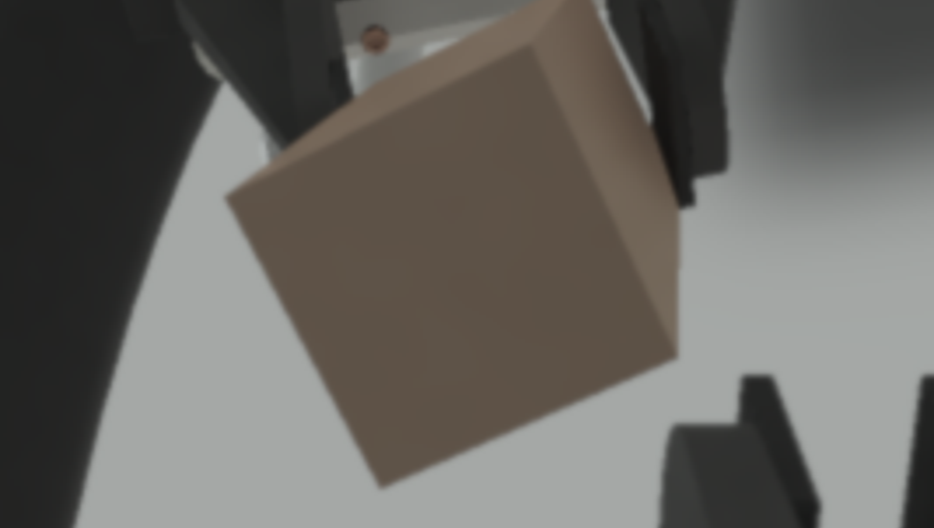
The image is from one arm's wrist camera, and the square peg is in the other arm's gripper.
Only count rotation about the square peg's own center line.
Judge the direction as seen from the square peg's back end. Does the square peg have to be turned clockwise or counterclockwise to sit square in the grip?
counterclockwise

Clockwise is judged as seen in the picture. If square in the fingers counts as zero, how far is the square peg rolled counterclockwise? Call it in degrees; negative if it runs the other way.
16
